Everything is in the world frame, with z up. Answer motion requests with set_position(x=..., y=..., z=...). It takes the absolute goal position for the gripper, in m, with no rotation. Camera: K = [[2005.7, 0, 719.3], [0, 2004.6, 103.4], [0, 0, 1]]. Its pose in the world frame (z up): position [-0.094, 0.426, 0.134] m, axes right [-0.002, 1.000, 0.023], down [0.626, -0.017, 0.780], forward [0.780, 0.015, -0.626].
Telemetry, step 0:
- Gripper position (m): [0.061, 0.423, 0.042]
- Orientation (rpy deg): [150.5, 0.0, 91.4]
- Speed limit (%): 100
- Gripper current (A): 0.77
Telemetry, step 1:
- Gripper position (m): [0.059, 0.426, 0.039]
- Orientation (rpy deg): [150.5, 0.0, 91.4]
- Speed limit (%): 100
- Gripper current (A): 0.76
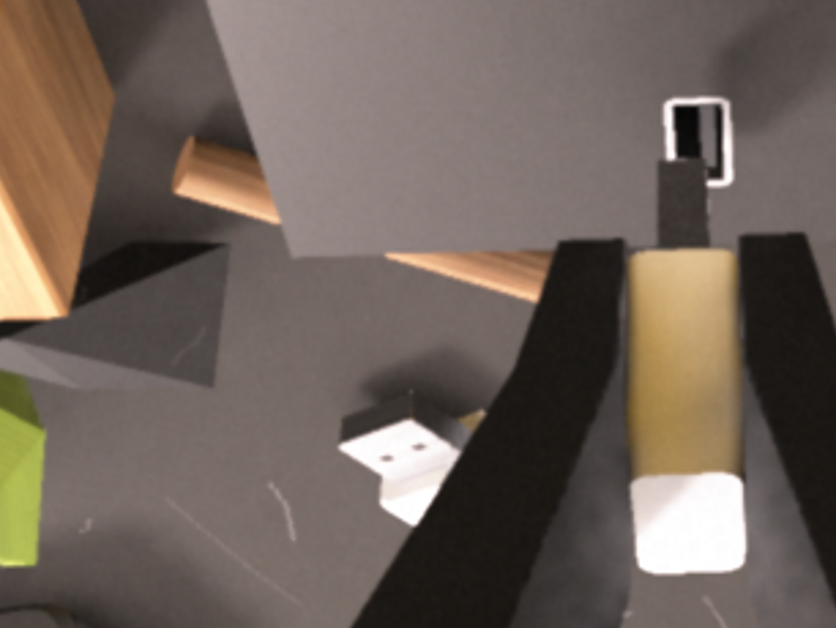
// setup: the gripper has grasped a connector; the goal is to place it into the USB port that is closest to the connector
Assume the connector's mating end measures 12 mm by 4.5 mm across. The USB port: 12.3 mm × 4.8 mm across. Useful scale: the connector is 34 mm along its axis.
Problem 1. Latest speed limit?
100%
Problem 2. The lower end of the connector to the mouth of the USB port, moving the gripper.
set_position(x=0.059, y=0.427, z=0.033)
